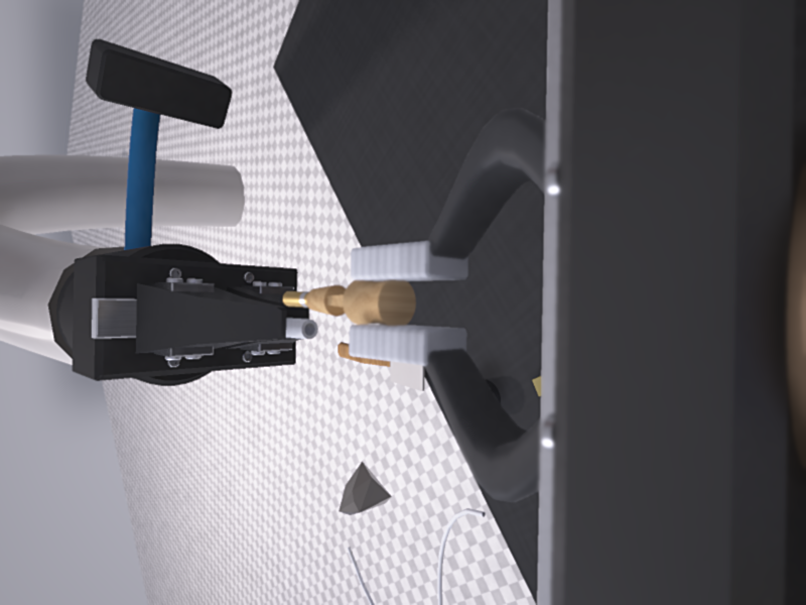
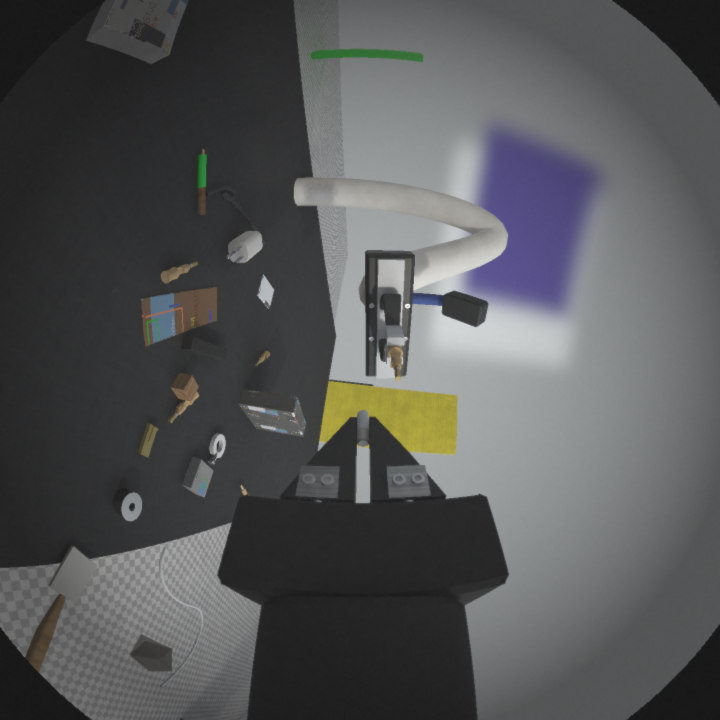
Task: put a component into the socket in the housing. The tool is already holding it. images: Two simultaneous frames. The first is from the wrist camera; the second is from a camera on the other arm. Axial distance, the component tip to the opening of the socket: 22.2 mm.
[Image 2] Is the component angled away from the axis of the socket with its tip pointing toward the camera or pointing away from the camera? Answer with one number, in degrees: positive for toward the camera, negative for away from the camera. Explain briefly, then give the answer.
Tip at (398, 378)
30 mm back along its center line: (395, 356)
If it were straight, that would be at (393, 355)
The difference has a component of 0.7 px away from the camera
At about 1.15 px/mm, that's 0.7 / 1.15 = 0.6 mm
Its tail end leans asin(0.6 / 30) = 1° that way, so its tip points toward the camera
Answer: +1

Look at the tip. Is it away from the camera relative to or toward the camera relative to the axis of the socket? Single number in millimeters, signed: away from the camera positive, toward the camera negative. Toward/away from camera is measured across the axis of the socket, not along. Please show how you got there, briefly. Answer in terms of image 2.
Image 2: tip at (398, 378), socket at (362, 414)
Image 1: tip at (289, 298), socket at (309, 329)
Let g be the gap along the axis, d the offset away from image 2's camera, and s the offset to the right in image 2
s ≈ 24.1 mm
In image 2 it looks 22.7 mm out along the axis: 0.68 g - 0.73 d + 0.08 s = 22.7
In image 1 it looks -8.3 mm across the axis (down is positive): 1.0 d - 0.01 s = -8.3
Solving: g = 21.9 mm, d = -8.1 mm
Answer: -8.1

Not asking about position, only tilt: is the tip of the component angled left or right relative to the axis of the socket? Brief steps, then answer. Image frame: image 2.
Tip at (398, 378)
30 mm back along its center line: (395, 356)
If it were straight, that would be at (393, 355)
The difference has a component of 2.2 px right
At about 1.34 px/mm, that's 2.2 / 1.34 = 1.6 mm
Its tail end leans asin(1.6 / 30) = 3° that way, so its tip points left
Answer: left
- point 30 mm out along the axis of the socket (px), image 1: (367, 334)
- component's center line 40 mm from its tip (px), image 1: (377, 302)
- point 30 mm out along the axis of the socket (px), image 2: (362, 385)
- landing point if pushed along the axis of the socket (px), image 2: (402, 400)
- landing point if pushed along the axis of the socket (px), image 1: (249, 298)

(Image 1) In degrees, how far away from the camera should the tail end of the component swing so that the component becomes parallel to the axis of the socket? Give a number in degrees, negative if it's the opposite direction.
+3

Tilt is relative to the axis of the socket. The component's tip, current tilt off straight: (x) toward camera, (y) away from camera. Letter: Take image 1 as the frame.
y
